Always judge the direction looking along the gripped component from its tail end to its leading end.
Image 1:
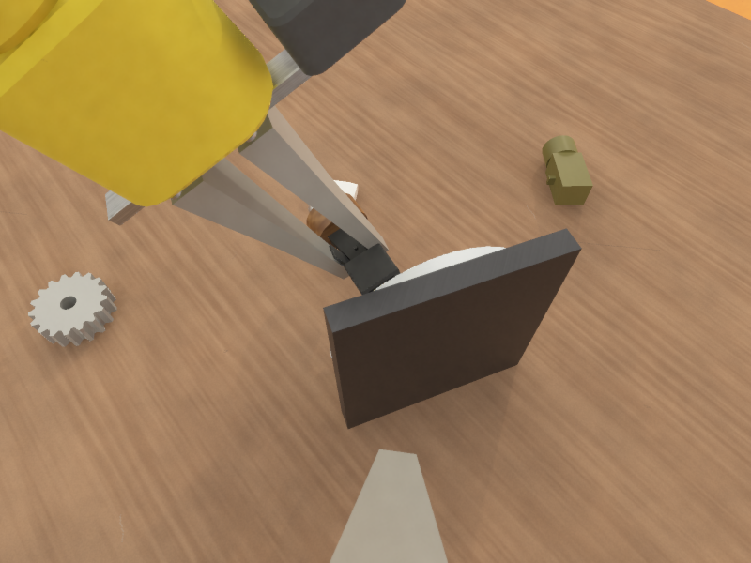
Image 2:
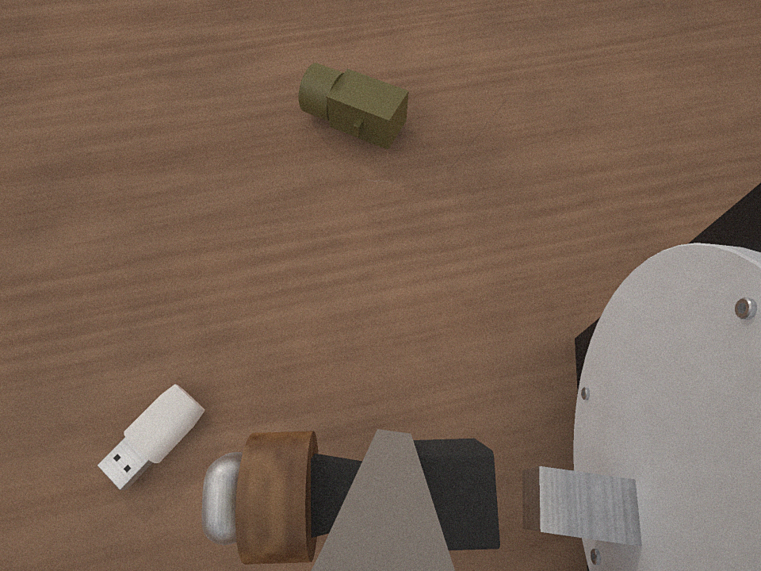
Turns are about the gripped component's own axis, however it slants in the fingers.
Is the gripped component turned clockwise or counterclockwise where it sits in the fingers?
counterclockwise
